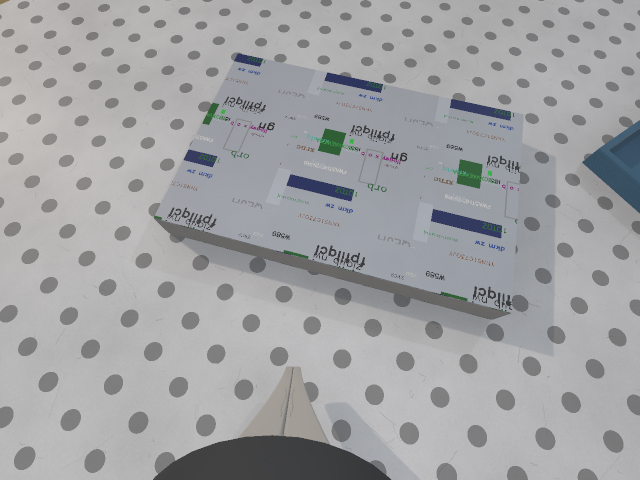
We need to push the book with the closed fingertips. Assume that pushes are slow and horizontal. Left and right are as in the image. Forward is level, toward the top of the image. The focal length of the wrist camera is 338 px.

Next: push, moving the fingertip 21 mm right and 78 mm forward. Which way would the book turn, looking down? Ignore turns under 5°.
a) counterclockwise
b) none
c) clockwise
b
